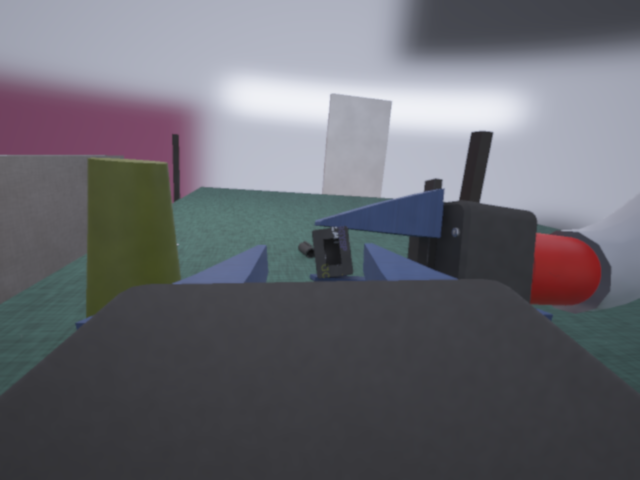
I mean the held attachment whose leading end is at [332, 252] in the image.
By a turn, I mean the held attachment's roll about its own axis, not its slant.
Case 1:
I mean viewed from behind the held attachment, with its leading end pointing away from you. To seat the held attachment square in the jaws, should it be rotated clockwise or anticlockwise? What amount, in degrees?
Anticlockwise, 12°
